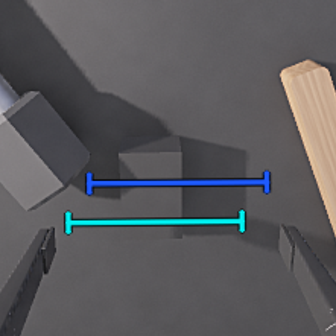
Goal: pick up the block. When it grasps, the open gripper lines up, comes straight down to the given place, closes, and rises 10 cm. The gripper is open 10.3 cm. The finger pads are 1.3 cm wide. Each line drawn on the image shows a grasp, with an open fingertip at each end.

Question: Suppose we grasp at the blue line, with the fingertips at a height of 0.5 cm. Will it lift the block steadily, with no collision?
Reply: Yes.
